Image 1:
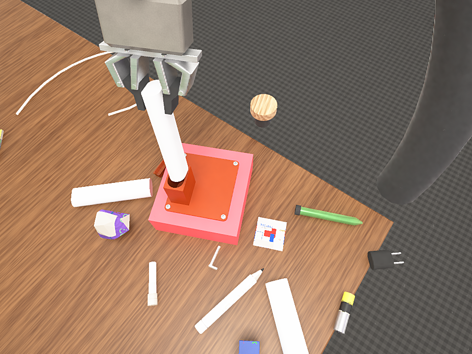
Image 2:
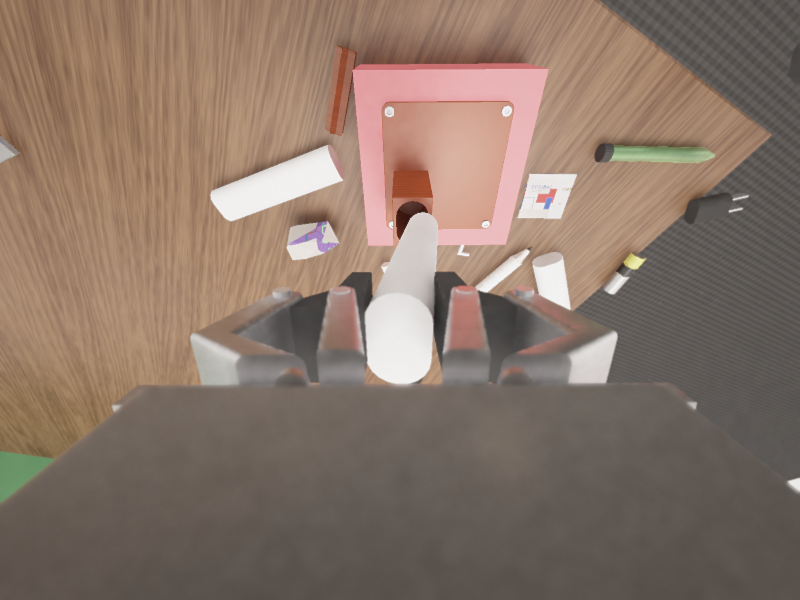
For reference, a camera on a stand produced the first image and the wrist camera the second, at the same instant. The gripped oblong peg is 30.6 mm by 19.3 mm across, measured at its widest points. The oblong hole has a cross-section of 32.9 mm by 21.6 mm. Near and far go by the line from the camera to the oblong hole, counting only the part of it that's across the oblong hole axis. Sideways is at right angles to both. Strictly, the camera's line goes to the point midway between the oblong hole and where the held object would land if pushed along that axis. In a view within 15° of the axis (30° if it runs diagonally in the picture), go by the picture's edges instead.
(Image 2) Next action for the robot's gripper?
Tilt the gripped oblong peg's tail end 5° to the right and 16° away from the viewer, pivoting on its tip. Shift the gripped oblong peg 6.0 mm to the left and 1.7 mm toward the viewer. Then push it straight in.
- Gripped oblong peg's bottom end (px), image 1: (179, 172)
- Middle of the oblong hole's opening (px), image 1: (176, 176)
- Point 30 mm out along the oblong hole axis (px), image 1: (172, 165)
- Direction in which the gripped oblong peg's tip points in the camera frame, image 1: [0.09, 0.69, 0.72]
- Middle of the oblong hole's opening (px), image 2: (412, 224)
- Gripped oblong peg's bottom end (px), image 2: (422, 236)
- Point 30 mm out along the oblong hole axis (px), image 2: (413, 248)
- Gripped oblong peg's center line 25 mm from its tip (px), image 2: (419, 247)
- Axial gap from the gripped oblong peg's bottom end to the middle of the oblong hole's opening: 14.6 mm
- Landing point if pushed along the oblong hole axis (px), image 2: (421, 225)
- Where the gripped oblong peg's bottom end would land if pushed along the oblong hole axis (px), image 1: (181, 177)
